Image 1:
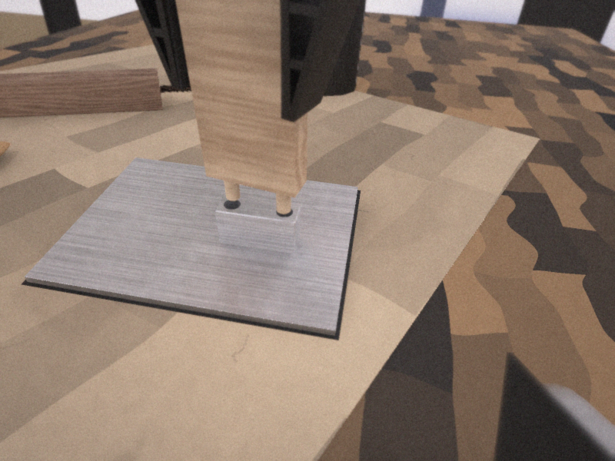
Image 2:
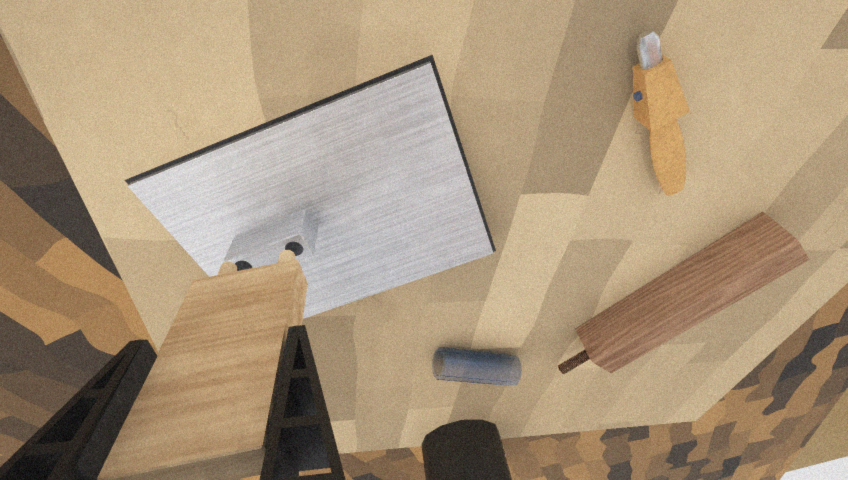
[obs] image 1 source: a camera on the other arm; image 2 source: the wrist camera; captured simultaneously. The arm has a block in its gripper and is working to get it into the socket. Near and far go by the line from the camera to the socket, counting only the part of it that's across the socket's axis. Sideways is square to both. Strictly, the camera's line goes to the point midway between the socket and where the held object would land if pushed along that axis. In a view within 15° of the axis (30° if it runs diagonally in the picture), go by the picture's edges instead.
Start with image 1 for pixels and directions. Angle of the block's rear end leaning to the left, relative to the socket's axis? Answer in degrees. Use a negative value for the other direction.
1
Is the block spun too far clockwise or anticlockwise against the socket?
clockwise
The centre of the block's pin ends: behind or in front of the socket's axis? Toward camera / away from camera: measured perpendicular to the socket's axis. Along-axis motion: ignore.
in front
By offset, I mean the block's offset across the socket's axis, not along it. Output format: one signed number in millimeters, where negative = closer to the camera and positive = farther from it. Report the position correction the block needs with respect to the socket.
3.0
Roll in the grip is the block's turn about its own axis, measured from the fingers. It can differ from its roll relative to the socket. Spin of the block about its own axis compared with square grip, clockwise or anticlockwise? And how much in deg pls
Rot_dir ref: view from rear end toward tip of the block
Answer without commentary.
anticlockwise, 8°
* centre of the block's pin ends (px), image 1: (258, 204)
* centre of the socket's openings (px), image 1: (258, 208)
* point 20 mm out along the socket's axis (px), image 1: (255, 159)
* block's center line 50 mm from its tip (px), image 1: (246, 53)
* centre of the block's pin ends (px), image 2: (258, 260)
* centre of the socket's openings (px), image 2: (268, 258)
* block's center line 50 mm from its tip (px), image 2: (217, 393)
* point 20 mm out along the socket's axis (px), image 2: (255, 299)
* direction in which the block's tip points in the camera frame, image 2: [-0.13, -0.57, 0.81]
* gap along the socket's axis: 4.1 mm
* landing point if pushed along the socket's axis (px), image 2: (261, 253)
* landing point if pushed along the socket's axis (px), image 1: (258, 213)
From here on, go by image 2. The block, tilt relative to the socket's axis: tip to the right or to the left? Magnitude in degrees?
left, 1°
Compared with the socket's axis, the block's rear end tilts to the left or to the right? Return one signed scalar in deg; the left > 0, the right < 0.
-1
